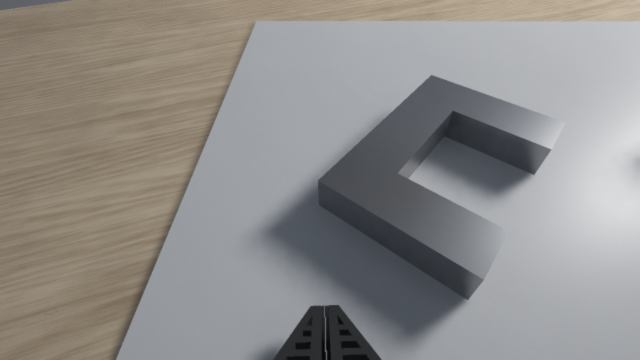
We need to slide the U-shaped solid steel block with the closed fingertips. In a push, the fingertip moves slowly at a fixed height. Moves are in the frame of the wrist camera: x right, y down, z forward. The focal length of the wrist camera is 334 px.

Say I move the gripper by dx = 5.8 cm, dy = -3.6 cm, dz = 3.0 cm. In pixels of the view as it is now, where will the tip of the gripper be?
(440, 220)

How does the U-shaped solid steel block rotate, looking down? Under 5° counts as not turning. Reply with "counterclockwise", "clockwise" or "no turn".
counterclockwise

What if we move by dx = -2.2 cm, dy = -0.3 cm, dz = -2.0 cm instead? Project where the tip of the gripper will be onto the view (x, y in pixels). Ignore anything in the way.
(260, 335)

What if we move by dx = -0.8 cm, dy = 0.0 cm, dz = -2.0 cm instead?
(302, 342)

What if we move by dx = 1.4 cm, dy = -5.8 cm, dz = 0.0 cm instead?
(359, 175)

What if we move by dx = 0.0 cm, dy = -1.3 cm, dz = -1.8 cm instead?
(325, 302)
